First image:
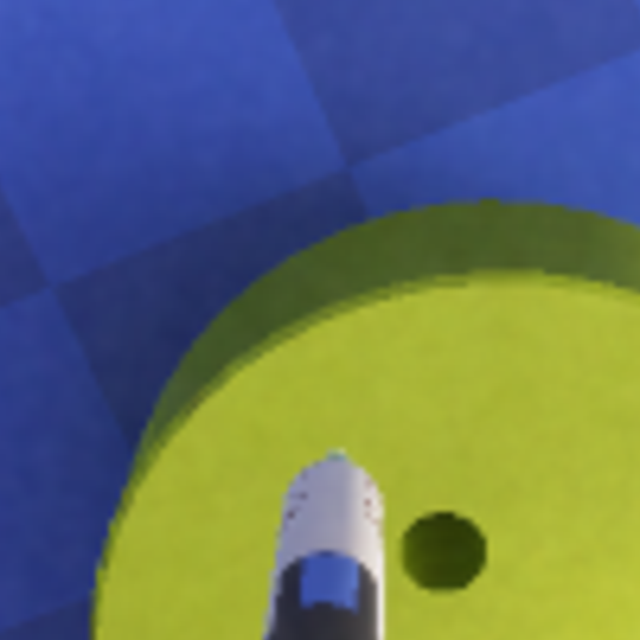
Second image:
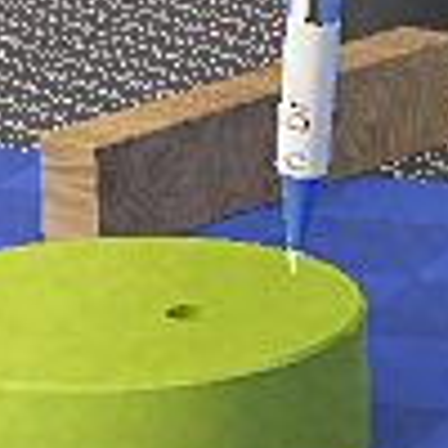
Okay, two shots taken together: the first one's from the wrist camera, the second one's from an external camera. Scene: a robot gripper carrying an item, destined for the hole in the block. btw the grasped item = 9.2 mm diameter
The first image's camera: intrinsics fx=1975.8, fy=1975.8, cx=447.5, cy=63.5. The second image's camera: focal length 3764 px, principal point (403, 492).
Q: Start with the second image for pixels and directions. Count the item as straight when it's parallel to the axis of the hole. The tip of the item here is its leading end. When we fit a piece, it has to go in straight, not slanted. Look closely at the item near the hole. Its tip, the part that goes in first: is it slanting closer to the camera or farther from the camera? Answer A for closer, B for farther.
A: B
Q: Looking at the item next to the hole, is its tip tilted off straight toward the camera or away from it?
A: Its tip is tilted off away from the camera.
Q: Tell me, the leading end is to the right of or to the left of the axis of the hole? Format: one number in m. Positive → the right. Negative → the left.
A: 0.019
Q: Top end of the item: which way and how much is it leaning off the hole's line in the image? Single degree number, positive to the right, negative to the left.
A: 6°
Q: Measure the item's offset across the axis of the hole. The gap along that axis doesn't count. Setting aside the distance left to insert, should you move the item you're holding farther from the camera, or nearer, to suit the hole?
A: Farther
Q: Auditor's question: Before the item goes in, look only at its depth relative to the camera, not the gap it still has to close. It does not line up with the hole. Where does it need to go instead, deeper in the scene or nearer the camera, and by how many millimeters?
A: Deeper in the scene, 4 mm
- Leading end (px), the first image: (336, 452)
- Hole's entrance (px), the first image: (443, 552)
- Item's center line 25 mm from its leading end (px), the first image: (331, 519)
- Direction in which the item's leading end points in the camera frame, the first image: [-0.04, -0.05, 1.00]
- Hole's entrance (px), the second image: (191, 312)
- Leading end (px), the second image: (293, 273)
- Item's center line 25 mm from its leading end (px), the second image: (303, 147)
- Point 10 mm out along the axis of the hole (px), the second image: (189, 259)
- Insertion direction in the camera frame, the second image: [0.02, 0.94, 0.35]
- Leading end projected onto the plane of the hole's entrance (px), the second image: (295, 314)
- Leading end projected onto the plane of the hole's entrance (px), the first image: (339, 422)
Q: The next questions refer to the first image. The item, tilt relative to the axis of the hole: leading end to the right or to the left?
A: Left
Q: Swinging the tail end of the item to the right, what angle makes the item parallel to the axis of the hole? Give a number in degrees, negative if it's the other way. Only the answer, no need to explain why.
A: -2
